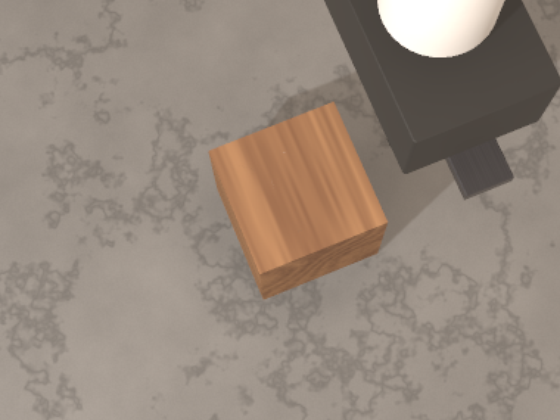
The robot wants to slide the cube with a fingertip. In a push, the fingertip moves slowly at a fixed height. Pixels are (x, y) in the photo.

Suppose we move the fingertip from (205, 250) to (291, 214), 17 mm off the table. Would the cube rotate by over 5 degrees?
No.
